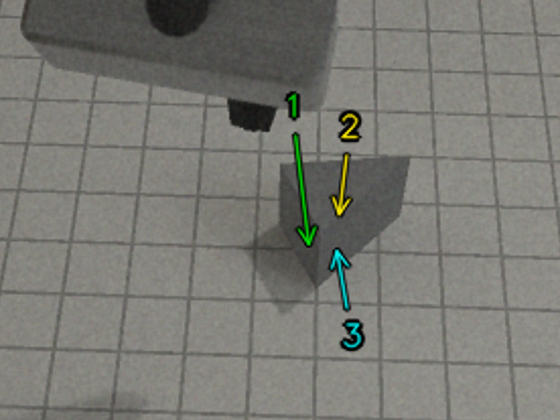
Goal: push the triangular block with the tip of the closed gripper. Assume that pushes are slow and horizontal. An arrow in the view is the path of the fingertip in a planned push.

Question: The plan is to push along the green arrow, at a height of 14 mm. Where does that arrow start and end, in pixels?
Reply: From (295, 135) to (308, 244)

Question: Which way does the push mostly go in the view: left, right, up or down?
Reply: down

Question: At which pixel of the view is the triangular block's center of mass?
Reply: (334, 213)

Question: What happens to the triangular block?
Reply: It slides, and turns counterclockwise by about 55° (seen from above).
